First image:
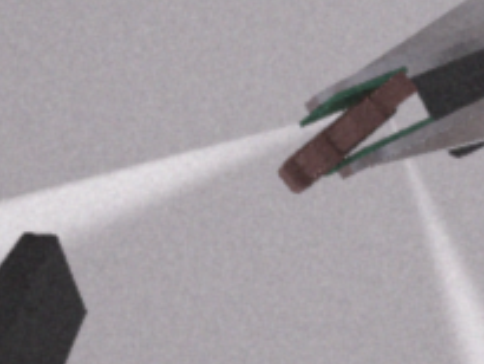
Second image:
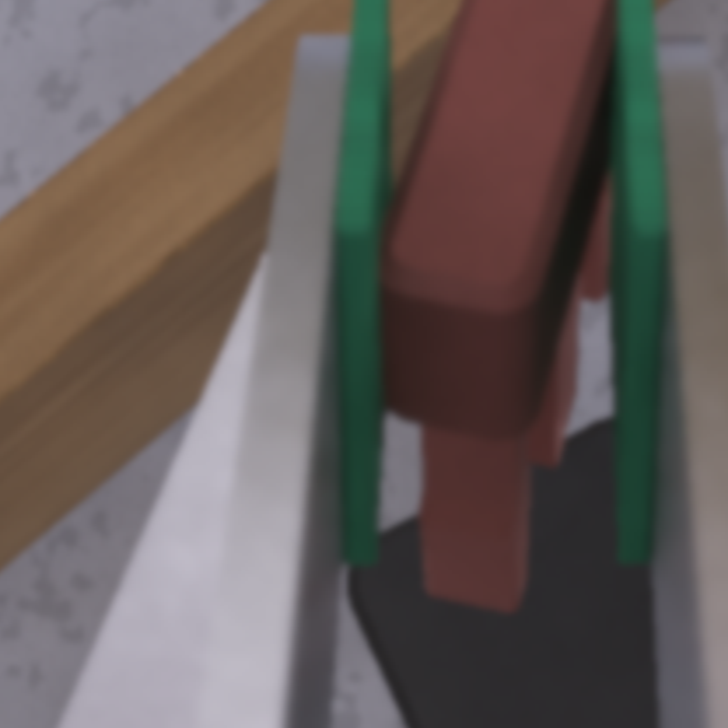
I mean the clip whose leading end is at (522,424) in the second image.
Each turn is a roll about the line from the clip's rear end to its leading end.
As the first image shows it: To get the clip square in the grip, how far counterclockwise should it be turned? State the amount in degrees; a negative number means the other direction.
-14
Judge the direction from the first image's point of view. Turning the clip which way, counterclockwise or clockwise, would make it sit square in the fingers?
clockwise
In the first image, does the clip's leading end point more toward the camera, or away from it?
toward
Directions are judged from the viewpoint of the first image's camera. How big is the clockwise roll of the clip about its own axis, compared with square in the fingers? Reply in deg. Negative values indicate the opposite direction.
-14
